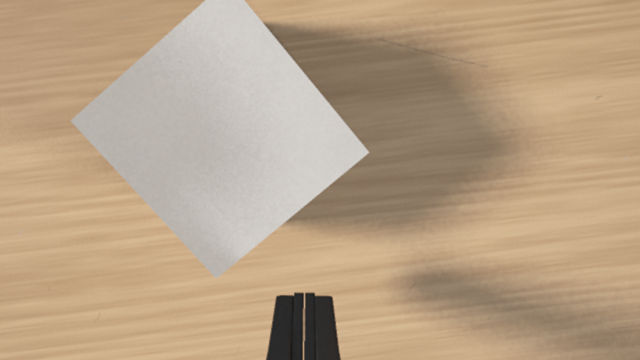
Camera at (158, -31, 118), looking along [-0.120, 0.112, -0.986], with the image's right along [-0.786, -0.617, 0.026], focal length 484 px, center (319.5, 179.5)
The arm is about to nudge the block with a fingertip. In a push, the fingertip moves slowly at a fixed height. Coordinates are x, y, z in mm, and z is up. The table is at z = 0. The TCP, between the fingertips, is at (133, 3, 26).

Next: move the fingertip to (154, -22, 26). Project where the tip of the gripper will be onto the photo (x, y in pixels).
(292, 152)

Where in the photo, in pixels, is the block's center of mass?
(238, 129)

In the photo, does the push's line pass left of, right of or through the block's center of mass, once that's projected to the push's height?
Right of it

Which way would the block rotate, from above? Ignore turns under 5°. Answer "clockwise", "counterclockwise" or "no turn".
counterclockwise
